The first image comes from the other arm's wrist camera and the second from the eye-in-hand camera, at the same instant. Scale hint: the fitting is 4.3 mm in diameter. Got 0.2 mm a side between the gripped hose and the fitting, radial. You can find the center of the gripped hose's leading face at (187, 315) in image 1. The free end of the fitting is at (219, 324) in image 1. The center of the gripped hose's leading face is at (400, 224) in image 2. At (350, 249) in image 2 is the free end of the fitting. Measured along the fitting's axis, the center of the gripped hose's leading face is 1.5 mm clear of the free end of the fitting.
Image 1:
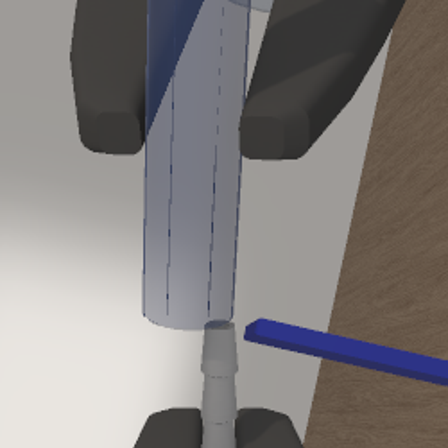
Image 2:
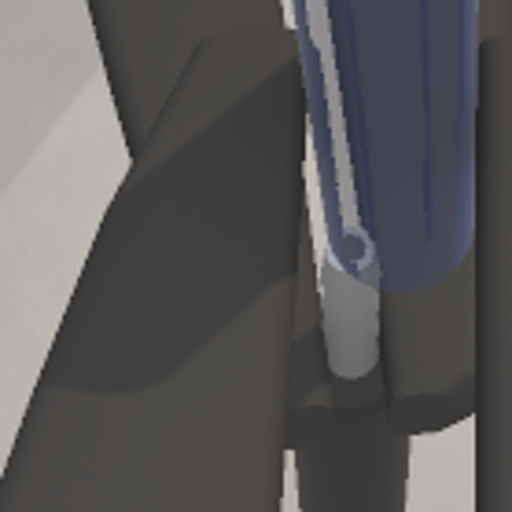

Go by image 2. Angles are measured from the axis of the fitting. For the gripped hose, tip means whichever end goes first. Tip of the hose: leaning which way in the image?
Right

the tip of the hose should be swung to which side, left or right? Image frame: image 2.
left

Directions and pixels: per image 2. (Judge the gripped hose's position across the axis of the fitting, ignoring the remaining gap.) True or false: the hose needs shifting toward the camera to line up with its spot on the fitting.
True

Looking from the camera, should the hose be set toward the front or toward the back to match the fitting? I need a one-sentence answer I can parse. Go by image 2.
It should be set toward the front.

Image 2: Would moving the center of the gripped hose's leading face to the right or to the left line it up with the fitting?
Left

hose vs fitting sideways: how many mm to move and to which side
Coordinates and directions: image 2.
3.4 mm, left

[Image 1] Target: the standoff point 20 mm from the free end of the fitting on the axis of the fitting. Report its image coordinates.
(221, 145)

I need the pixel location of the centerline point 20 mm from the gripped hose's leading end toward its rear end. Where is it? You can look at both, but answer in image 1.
(194, 133)

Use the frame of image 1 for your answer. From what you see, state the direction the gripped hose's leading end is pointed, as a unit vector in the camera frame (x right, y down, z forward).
[-0.04, 0.90, 0.44]

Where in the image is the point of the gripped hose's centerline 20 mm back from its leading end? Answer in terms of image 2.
(392, 103)

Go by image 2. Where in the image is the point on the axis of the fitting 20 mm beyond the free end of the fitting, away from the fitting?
(348, 134)

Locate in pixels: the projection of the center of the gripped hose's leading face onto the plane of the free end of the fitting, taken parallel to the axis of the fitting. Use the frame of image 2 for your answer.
(400, 231)

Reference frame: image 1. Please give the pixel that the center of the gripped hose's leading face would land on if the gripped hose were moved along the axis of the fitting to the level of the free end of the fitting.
(187, 327)
